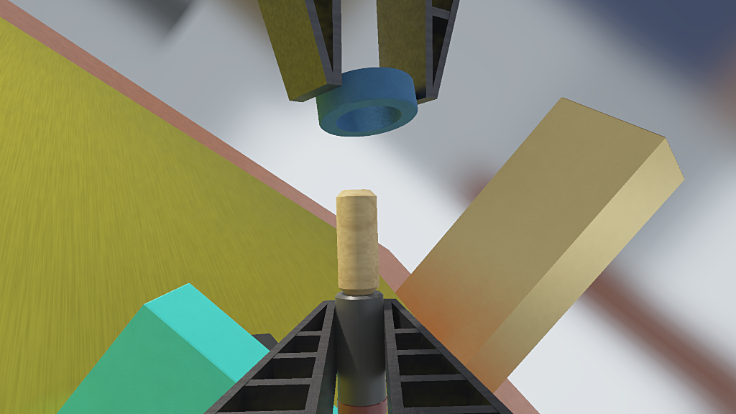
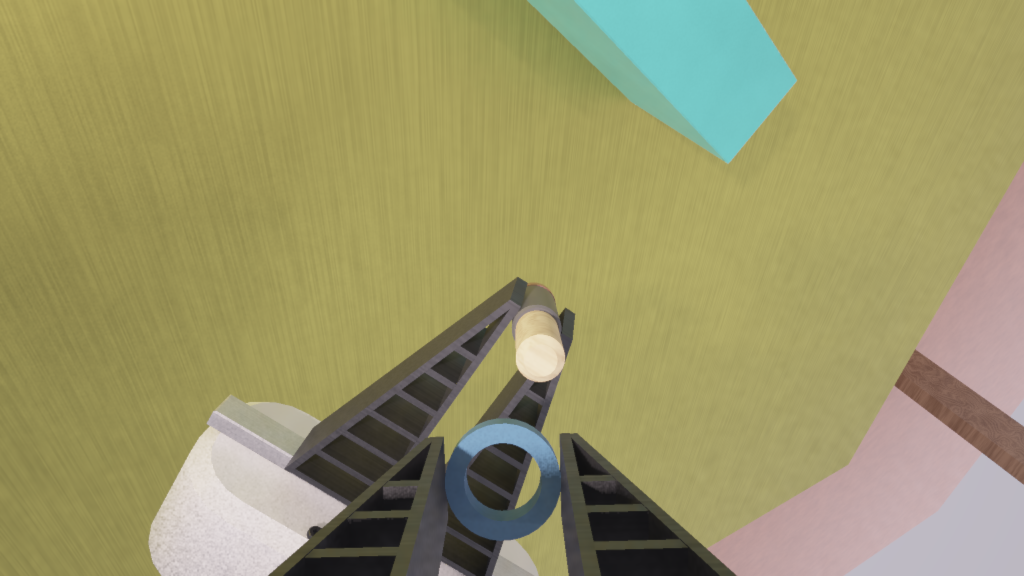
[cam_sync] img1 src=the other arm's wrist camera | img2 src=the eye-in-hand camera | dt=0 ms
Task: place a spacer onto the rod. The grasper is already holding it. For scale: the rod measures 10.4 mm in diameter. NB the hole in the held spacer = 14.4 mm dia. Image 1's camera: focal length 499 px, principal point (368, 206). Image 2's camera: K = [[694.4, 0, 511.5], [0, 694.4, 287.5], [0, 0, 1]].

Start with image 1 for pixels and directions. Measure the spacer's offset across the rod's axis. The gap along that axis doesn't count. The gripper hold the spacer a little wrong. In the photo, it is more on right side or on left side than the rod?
Right side

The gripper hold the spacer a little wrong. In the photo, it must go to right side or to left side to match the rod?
Left side

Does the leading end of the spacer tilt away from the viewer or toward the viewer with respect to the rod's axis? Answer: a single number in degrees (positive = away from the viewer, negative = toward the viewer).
-10.8

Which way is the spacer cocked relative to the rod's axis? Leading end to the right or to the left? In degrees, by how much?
right, 6.5 degrees

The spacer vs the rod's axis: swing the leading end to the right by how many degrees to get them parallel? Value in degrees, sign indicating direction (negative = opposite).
-6.5

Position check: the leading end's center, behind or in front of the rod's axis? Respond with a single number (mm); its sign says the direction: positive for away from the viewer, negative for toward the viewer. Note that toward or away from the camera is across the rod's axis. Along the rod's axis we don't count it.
-20

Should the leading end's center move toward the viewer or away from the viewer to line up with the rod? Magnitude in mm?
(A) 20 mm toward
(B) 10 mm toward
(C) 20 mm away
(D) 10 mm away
C
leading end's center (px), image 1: (368, 119)
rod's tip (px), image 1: (356, 189)
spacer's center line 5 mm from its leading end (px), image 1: (365, 98)
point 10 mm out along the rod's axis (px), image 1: (355, 150)
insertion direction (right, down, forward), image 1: [0.03, 1.00, -0.01]
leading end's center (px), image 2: (503, 473)
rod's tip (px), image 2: (540, 360)
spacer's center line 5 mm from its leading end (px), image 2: (503, 479)
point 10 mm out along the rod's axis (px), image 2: (542, 375)
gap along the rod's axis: 14 mm
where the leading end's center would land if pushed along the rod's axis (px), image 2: (504, 443)
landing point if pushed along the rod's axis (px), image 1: (370, 185)
